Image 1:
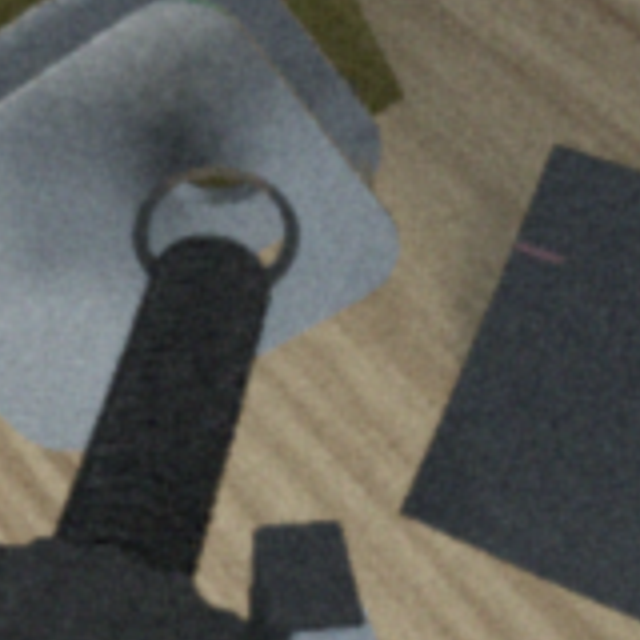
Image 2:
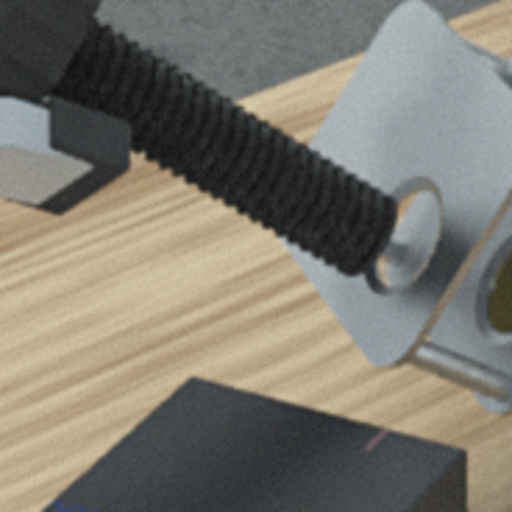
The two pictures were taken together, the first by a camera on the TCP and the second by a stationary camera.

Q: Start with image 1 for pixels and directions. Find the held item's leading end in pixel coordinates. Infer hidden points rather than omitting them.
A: (212, 280)

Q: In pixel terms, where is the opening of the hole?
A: (216, 238)

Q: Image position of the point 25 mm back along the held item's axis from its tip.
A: (172, 408)

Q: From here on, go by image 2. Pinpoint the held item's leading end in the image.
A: (372, 238)

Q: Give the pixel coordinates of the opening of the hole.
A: (402, 235)

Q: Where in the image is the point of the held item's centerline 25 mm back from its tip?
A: (250, 166)

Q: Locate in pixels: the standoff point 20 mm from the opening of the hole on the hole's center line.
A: (307, 193)

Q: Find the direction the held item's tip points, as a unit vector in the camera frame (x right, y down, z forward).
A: [0.73, 0.45, 0.51]

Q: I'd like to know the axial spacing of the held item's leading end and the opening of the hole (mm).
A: 3.0

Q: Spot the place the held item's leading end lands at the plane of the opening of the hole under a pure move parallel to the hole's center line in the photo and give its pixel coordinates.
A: (386, 244)

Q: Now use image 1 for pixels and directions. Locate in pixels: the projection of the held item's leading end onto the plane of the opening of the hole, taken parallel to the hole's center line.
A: (213, 267)

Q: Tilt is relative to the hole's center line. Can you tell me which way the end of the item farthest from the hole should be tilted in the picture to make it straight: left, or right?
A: Right

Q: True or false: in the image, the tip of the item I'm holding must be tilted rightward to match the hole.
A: False

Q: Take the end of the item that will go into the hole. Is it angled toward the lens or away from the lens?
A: Toward the lens

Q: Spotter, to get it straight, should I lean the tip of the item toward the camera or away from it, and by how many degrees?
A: Away from the camera, 2.5°

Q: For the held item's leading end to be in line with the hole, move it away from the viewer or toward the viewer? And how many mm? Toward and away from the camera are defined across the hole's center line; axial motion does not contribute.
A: 4.4 mm toward

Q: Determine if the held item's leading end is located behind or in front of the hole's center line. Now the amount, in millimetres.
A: 4.4 mm behind

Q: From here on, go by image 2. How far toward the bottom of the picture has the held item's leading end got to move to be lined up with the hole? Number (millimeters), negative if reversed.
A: -2.5

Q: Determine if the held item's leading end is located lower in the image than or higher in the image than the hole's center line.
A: lower

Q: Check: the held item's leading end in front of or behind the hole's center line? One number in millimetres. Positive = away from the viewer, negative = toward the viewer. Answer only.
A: 3.7

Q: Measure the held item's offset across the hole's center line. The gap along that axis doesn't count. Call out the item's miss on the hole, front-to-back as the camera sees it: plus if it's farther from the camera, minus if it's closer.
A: +3.7 mm
